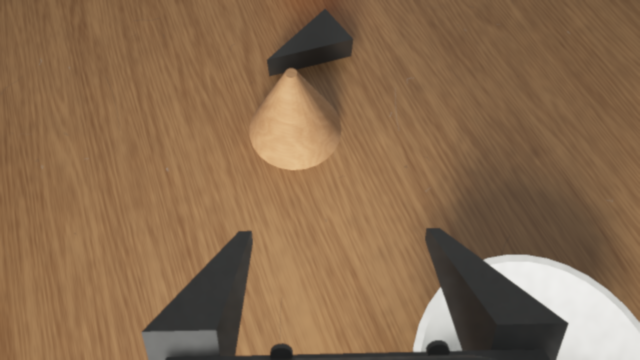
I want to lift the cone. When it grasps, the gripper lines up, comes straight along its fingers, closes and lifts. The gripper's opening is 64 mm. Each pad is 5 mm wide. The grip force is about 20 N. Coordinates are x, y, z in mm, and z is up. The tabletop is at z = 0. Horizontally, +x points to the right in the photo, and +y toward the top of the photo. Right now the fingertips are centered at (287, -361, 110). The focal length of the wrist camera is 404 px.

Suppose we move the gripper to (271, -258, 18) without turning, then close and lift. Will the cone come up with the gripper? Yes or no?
No
